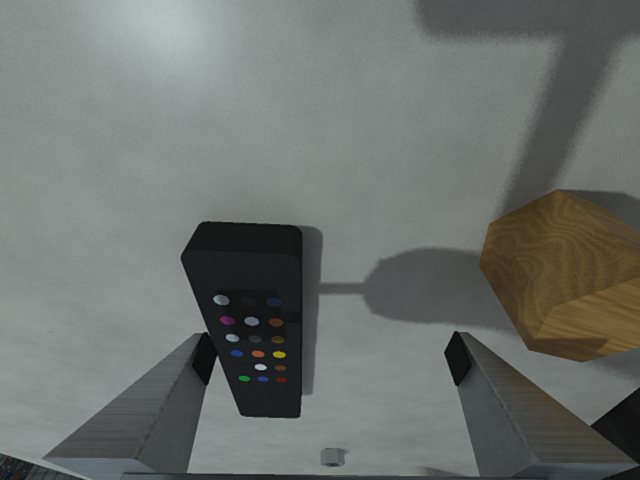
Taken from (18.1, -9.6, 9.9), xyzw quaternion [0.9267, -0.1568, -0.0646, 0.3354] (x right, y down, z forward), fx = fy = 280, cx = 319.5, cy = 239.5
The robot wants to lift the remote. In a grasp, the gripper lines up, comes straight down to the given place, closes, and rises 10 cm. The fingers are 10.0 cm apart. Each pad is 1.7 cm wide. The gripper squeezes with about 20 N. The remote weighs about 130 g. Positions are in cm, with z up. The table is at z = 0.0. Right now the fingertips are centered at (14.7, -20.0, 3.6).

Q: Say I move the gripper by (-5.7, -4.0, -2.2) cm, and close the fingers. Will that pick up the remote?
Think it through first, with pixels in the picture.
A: Open fingertips: (181, 356) and (342, 356)
Their height above the table: 1.3 cm
Way in: clear.
The fingers overlap it by 0.6 cm from their tips.
Width at the pads: 4.8 cm
Once gripped, the pads press on it head-on.
Weight: about 130 g
Center of mass: (262, 348), 0.3 cm horizontally from the middle of where it's gripped
The pads can hold that.
Answer: Yes.
